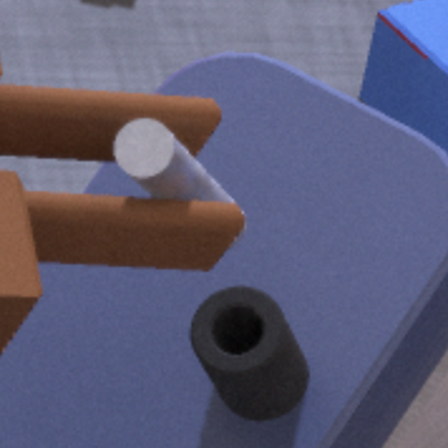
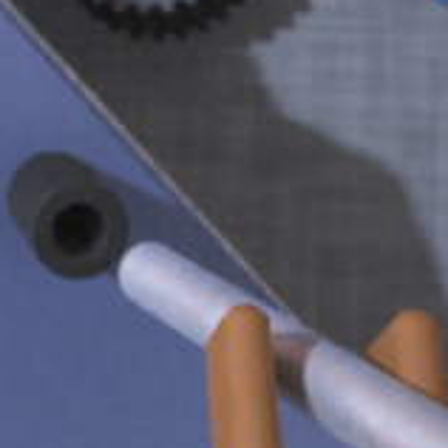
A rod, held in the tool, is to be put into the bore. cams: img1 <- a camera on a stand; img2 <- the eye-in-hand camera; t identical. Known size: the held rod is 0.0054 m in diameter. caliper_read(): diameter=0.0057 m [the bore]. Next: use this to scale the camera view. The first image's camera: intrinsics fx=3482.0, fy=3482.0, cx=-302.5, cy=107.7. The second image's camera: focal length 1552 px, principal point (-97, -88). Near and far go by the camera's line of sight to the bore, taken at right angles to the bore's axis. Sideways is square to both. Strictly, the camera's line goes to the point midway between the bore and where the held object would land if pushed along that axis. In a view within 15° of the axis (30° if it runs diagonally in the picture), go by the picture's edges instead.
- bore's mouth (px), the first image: (236, 329)
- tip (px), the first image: (219, 225)
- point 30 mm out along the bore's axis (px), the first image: (181, 227)
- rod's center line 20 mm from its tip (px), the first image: (188, 193)
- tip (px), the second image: (147, 272)
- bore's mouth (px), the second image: (79, 231)
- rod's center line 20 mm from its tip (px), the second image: (272, 349)
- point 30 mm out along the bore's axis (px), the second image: (149, 320)
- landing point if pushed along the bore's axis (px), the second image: (81, 196)
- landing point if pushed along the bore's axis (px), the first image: (269, 321)
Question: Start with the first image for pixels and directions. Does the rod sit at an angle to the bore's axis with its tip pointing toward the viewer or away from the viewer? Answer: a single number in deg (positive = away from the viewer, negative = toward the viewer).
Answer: 13
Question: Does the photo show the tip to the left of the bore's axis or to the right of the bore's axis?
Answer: right
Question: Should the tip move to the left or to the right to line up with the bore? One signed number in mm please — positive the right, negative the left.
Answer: -3.6
